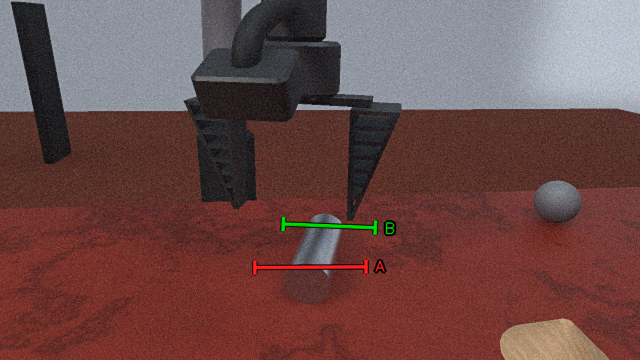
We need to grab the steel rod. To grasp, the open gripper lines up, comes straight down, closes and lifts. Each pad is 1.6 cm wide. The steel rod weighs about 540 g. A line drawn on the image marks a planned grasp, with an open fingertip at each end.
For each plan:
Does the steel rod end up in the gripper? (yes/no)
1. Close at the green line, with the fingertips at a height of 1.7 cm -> no
